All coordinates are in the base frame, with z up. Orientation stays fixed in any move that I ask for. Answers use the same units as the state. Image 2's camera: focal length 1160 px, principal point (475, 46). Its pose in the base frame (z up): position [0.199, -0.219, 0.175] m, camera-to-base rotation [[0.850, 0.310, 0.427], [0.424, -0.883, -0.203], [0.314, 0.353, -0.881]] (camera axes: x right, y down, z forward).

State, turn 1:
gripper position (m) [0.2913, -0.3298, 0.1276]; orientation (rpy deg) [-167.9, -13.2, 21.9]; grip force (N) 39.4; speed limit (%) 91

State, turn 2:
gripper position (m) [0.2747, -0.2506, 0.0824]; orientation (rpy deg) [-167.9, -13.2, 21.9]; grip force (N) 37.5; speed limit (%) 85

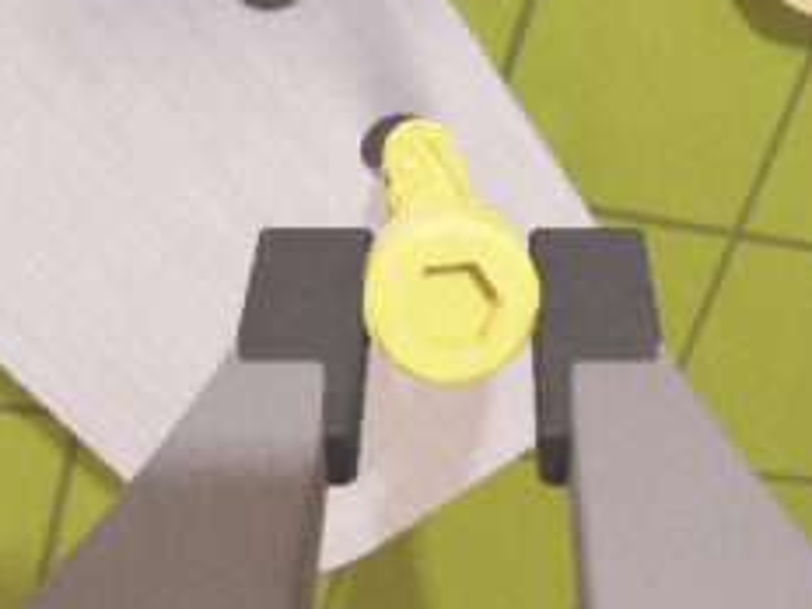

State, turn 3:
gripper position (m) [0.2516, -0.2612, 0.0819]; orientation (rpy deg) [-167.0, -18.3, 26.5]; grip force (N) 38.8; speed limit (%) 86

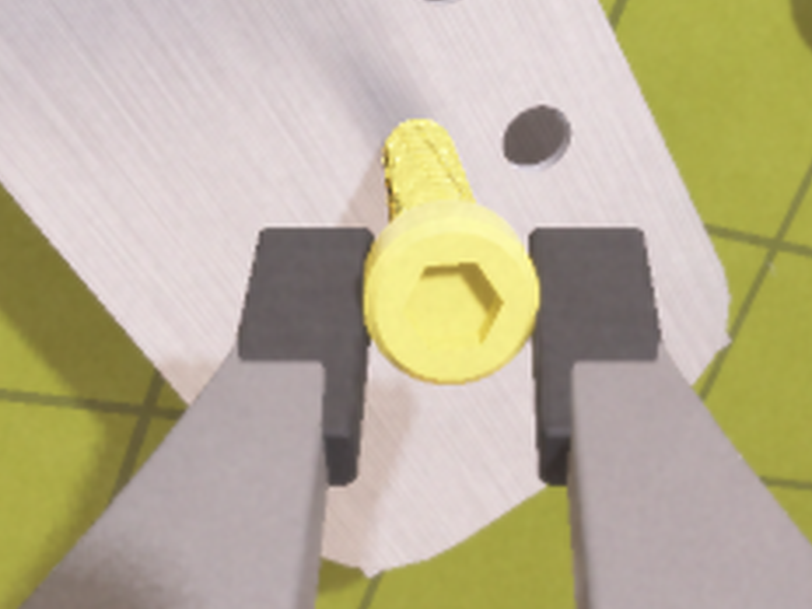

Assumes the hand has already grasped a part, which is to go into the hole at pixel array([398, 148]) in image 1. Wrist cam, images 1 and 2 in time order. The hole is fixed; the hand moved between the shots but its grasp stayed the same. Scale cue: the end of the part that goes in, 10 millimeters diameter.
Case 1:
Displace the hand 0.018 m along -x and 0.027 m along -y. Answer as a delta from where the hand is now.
[-0.0180, -0.0270, 0.0000]
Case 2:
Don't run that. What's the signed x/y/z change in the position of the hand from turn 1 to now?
[-0.0397, 0.0686, -0.0457]
